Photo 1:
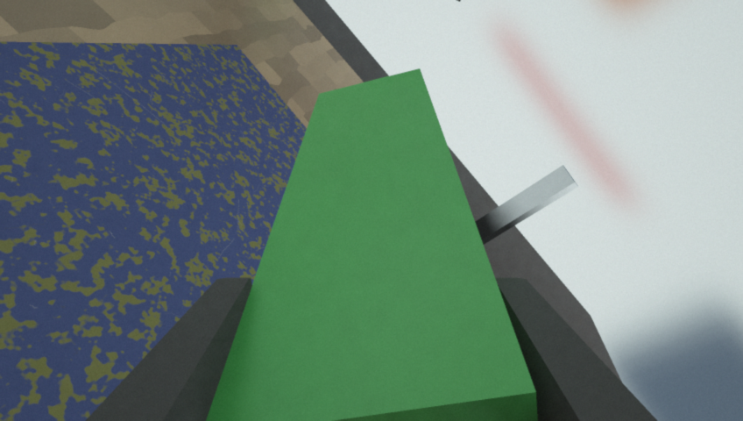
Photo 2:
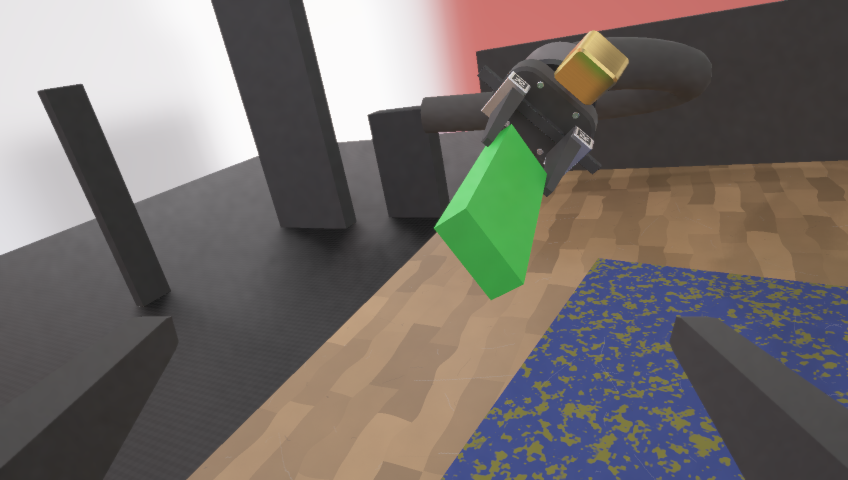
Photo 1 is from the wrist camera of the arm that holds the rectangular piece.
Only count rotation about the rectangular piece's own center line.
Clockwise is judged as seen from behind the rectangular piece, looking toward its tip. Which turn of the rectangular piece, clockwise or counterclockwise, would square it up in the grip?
clockwise
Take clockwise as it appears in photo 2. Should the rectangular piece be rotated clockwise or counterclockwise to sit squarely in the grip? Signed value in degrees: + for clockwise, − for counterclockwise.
-14.1
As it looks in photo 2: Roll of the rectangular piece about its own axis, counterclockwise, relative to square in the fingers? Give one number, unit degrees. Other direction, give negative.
-14.1
